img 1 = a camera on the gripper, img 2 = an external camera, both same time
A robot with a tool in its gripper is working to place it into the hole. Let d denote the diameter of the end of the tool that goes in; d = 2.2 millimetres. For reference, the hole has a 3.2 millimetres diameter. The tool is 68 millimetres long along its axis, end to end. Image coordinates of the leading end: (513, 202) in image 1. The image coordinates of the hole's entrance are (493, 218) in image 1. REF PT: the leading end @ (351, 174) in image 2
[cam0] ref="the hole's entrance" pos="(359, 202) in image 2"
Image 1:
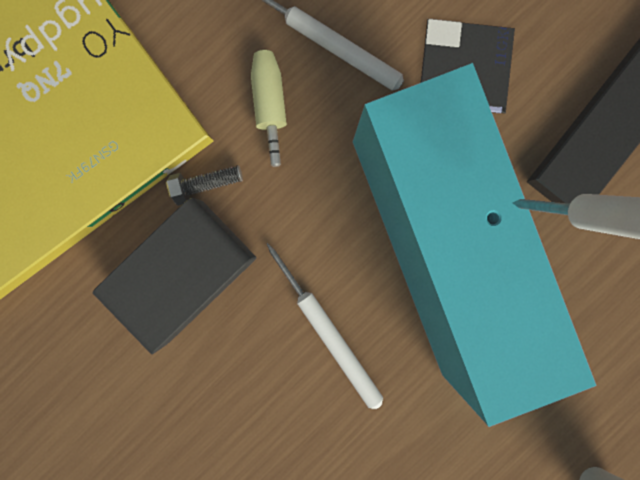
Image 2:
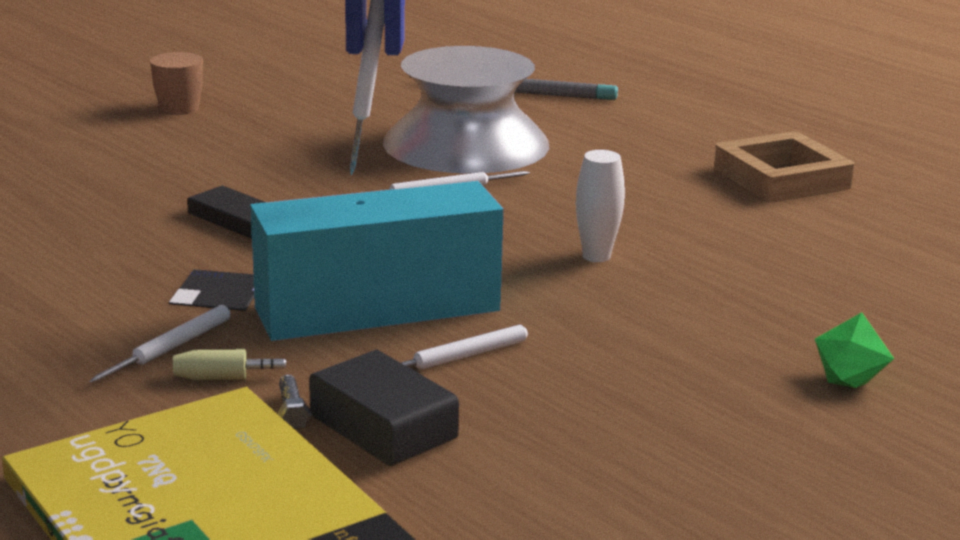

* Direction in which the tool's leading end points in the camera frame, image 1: [-0.11, -0.15, 0.98]
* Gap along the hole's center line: 10.8 mm
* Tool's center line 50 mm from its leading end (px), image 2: (372, 42)
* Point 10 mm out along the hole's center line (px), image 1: (511, 215)
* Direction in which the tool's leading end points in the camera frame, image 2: [-0.18, 0.93, 0.32]
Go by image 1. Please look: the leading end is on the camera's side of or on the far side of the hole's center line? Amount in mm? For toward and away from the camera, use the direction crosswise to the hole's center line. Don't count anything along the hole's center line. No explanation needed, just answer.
Far side, 0.6 mm
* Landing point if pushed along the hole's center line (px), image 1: (494, 206)
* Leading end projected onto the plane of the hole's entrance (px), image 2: (351, 202)
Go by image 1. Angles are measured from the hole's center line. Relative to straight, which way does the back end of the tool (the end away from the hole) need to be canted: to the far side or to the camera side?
Camera side
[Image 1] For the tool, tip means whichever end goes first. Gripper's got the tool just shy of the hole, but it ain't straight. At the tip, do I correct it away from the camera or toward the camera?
Away
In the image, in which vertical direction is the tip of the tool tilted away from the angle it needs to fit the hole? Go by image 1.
Up
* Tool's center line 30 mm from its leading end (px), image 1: (614, 214)
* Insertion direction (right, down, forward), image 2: [-0.02, 0.91, 0.42]
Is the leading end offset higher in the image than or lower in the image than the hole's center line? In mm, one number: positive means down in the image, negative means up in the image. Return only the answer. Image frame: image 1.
-2.9
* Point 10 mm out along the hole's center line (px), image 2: (359, 177)
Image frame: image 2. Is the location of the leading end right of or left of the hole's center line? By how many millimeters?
Left, 3.0 mm
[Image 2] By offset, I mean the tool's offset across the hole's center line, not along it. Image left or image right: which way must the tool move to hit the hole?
Image right
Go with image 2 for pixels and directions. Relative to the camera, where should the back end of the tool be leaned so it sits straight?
Toward the camera
